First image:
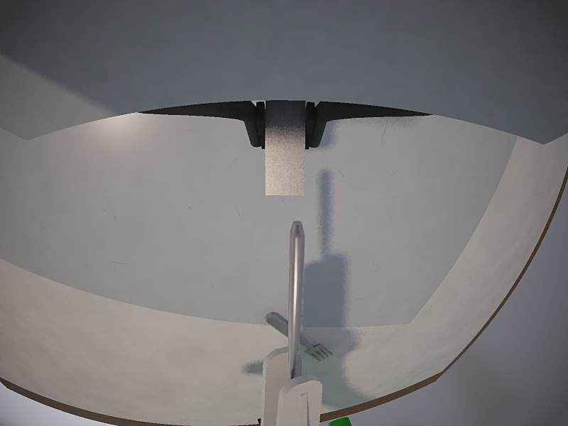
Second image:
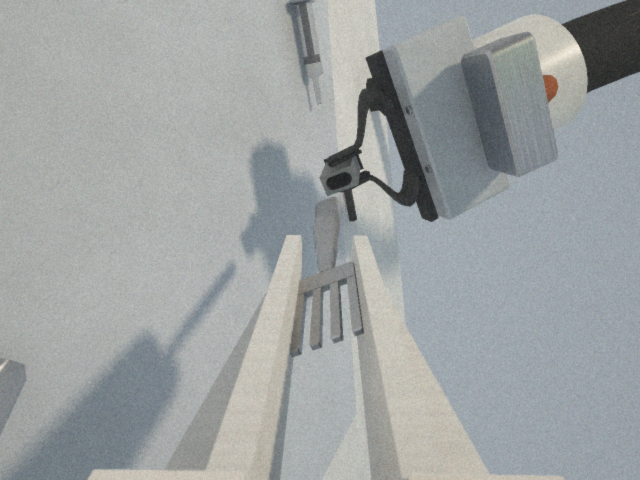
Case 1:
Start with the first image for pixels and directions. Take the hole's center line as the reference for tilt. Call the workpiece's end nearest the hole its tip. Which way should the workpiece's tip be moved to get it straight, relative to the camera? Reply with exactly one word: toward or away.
toward
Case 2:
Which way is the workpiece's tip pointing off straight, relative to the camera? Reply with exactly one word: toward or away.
away
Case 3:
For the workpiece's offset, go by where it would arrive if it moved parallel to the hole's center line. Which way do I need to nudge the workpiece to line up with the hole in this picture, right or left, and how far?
Left, 4.4 mm
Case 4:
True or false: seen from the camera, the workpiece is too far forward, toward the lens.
False
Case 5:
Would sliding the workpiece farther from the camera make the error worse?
Yes
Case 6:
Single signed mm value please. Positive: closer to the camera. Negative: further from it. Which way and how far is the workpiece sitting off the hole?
-7.2
